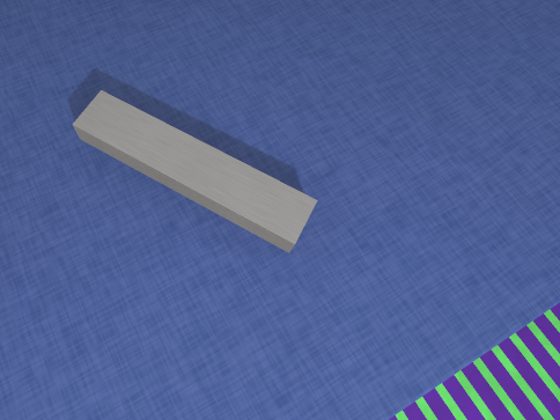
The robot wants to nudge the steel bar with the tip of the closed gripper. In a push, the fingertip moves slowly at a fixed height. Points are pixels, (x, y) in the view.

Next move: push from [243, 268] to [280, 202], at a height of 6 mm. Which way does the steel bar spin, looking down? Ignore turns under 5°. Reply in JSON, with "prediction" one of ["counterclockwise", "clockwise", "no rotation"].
{"prediction": "counterclockwise"}
